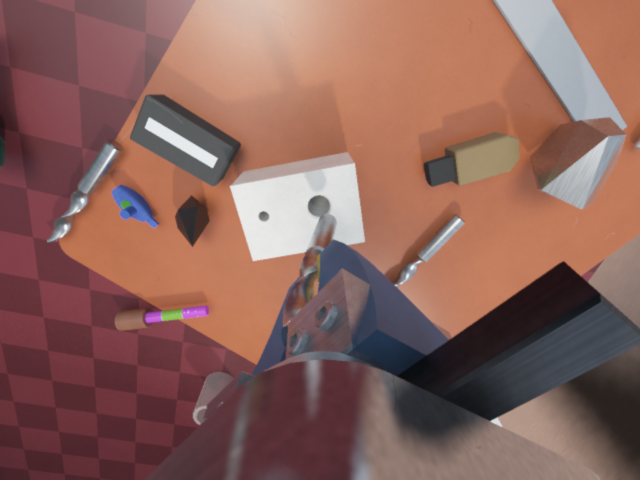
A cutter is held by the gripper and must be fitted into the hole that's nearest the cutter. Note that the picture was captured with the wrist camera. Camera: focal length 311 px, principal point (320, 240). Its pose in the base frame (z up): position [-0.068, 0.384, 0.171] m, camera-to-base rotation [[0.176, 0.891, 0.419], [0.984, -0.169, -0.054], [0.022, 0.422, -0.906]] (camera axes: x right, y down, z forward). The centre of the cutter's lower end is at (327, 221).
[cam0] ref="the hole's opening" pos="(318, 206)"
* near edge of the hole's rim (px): (317, 195)
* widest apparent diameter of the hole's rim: 23 px
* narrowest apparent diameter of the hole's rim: 22 px
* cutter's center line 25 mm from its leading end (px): (319, 247)
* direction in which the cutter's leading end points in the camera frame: [0.15, -0.43, 0.89]
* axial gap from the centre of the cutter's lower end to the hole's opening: 12.4 mm
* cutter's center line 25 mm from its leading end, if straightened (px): (330, 246)
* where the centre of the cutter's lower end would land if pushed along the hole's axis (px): (326, 212)

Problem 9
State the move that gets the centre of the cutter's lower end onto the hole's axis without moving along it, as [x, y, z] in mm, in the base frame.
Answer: [-3.5, -3.1, 0.0]

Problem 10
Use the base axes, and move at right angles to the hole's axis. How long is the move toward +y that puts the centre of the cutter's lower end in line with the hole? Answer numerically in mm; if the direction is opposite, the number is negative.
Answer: -3.1

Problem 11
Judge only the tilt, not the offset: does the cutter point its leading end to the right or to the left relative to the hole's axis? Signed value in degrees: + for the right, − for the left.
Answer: 10

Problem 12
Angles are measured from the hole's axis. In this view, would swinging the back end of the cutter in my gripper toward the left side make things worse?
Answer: Yes

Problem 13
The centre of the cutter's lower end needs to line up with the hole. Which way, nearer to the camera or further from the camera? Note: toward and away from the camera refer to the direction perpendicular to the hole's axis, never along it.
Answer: nearer

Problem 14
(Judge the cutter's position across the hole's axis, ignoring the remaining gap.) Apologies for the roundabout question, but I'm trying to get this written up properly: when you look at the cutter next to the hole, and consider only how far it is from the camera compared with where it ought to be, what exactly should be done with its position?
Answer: Move it closer to the camera

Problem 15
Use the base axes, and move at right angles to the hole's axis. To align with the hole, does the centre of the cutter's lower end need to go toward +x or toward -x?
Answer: -x

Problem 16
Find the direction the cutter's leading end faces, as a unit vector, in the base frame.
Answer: [0.02, 0.17, -0.99]

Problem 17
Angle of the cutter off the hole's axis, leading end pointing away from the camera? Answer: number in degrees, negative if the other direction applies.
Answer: 0

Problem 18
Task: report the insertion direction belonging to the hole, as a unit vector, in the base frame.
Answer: [0.00, 0.00, -1.00]
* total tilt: 10°
